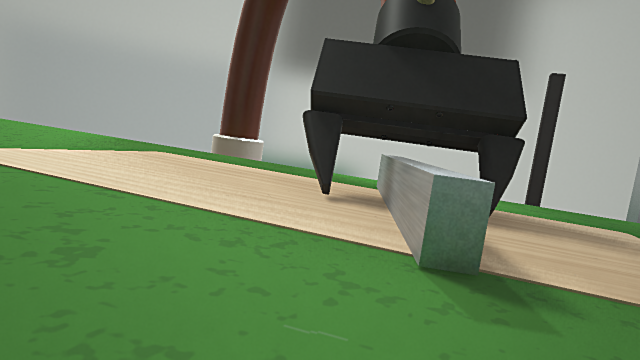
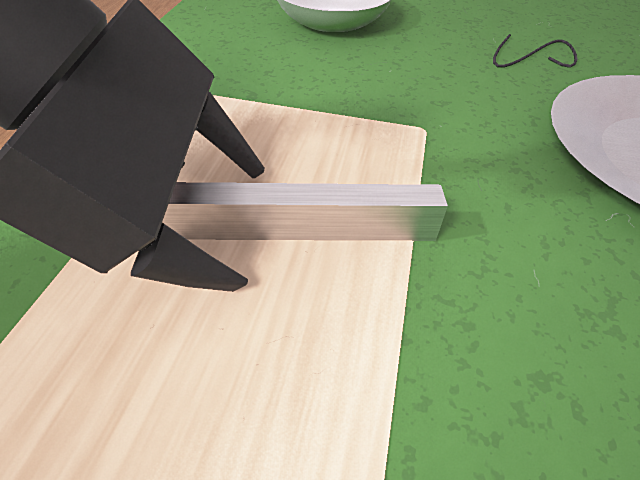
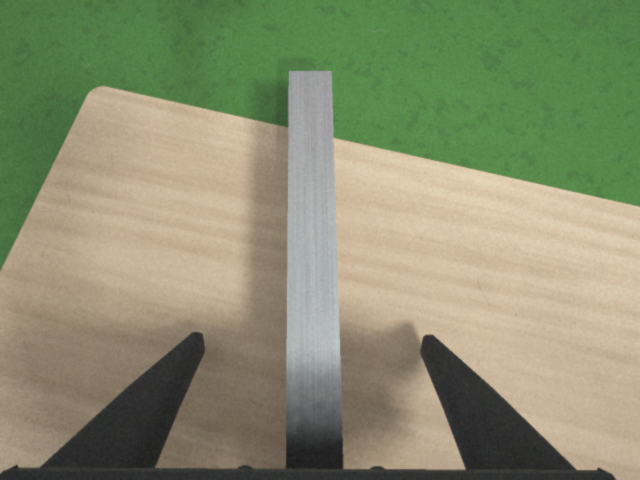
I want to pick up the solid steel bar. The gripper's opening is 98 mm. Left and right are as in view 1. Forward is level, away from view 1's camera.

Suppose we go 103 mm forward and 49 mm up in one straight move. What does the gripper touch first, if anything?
Nothing
